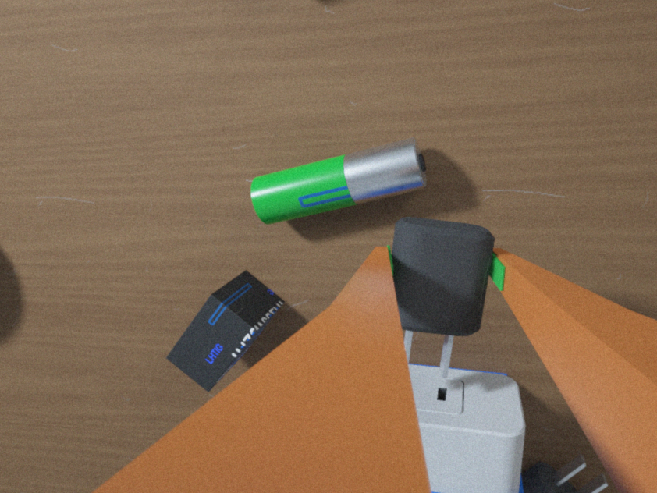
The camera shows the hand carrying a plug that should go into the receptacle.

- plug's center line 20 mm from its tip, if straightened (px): (426, 314)

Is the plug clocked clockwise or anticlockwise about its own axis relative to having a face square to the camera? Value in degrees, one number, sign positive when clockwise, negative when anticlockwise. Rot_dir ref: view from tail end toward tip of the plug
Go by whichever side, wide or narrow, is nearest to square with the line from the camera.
-10

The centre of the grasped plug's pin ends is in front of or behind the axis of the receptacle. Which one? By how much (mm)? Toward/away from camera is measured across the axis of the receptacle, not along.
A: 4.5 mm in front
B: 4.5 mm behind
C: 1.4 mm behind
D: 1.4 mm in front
A

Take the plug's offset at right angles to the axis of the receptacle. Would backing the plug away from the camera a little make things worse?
No

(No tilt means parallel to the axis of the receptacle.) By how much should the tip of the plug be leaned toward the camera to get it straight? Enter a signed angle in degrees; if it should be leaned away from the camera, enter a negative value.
-5°

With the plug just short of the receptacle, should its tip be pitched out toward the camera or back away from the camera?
Back away from the camera
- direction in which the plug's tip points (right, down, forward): [-0.12, 0.98, 0.18]
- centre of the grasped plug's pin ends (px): (423, 372)
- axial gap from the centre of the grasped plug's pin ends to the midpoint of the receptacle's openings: 9.7 mm
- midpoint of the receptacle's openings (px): (422, 391)
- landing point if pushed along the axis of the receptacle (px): (422, 399)

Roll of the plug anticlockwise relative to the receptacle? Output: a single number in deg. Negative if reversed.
11

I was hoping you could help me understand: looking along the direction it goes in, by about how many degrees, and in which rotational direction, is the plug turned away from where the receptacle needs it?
11° counterclockwise

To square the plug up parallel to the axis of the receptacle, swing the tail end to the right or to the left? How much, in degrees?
5° left

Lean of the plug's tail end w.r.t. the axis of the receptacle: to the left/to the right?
right
